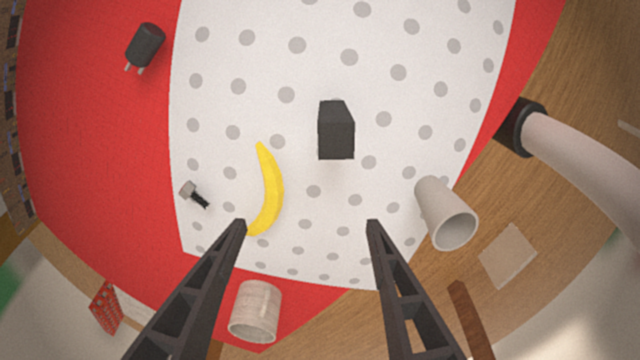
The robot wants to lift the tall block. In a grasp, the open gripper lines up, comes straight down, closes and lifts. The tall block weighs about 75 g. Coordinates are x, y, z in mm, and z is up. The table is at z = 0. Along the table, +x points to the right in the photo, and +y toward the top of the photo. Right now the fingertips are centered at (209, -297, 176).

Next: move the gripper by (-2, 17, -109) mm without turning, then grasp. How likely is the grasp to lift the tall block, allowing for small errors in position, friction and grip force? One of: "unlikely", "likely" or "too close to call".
unlikely
